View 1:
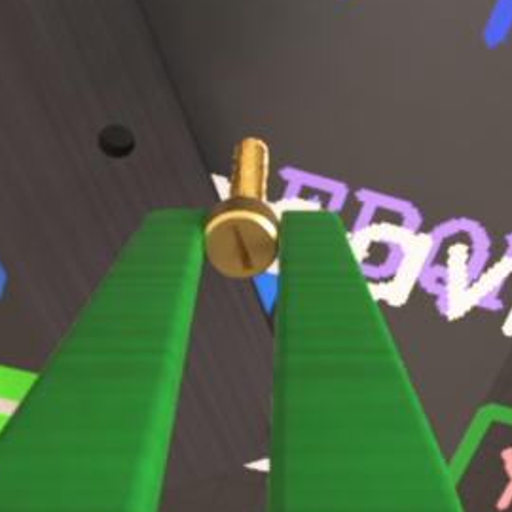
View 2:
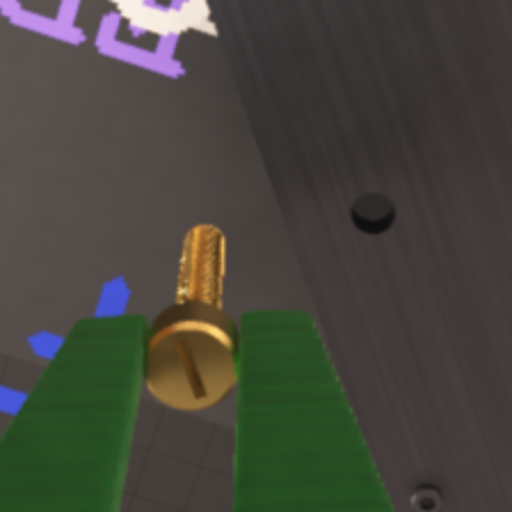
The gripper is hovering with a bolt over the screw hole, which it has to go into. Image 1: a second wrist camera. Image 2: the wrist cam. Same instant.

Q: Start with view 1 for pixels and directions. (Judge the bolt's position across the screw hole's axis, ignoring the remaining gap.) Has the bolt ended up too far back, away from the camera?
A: No
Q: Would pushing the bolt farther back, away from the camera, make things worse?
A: No
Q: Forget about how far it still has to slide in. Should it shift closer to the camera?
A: No
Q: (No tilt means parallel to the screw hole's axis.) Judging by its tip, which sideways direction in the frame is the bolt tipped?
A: Right
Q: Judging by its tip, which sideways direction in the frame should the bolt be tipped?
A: Left
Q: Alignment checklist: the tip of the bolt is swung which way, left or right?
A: right
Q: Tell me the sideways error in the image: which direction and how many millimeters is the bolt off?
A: Right, 20.3 mm
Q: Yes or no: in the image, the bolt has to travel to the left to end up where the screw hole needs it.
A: Yes
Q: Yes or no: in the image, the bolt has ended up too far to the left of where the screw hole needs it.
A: No
